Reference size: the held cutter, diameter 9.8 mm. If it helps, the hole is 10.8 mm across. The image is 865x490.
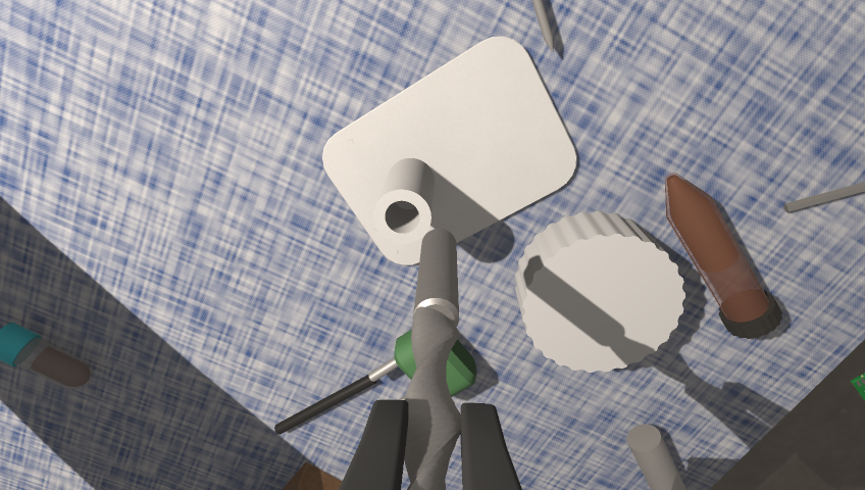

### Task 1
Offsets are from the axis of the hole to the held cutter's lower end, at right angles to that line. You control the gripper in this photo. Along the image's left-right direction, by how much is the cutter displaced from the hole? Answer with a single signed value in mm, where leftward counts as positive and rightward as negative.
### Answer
-11.9 mm
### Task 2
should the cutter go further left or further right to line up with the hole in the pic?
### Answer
further left
